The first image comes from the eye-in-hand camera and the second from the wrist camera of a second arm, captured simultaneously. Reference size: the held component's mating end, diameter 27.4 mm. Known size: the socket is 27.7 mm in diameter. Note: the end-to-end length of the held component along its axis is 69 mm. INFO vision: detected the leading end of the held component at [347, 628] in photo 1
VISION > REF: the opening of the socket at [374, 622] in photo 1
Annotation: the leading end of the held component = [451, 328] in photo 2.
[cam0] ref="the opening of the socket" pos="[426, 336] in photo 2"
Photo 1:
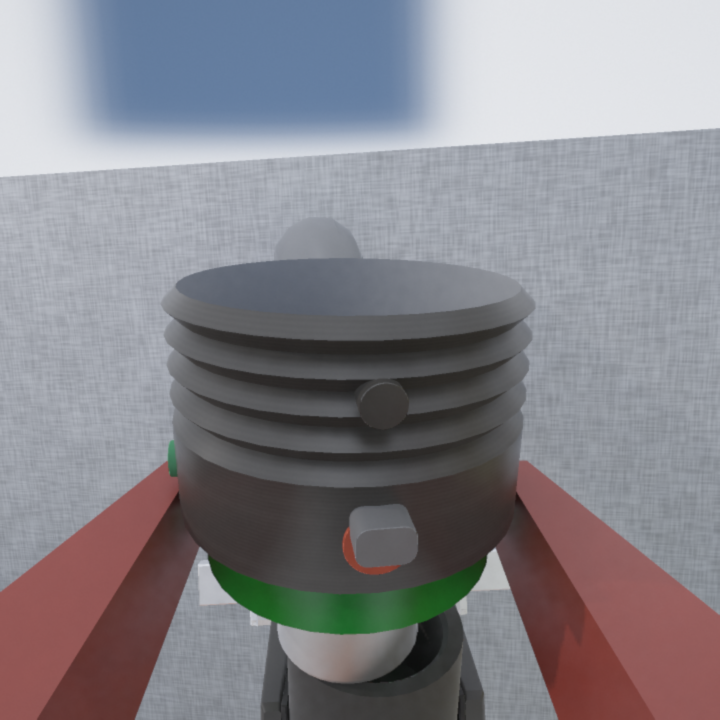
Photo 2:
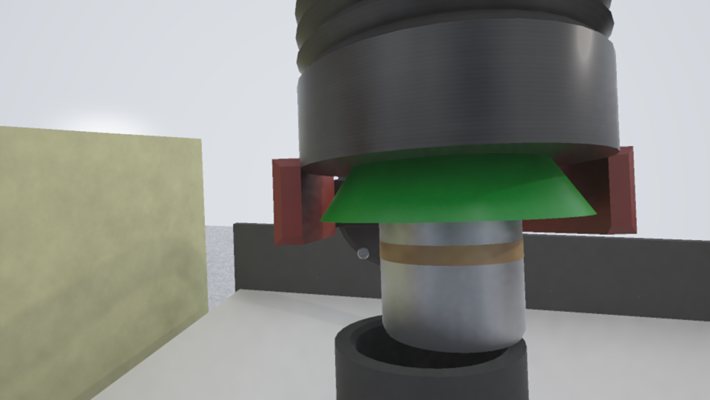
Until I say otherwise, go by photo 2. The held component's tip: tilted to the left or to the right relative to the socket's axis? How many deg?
0.0 degrees

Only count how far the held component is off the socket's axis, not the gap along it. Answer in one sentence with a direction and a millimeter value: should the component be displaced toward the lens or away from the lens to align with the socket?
It should be displaced 3 mm toward the lens.

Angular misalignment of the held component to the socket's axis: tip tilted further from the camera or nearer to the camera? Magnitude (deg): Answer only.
0.0 degrees

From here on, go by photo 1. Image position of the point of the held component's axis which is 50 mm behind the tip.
[348, 391]

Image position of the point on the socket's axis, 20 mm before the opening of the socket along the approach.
[376, 537]

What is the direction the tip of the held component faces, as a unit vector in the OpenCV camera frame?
[-0.01, 0.95, 0.31]

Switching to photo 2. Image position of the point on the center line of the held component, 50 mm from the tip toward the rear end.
[442, 78]

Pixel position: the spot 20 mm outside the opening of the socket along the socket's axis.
[422, 232]

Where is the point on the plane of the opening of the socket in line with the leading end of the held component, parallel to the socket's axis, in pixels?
[451, 331]

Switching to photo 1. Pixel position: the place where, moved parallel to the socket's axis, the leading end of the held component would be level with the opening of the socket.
[347, 631]
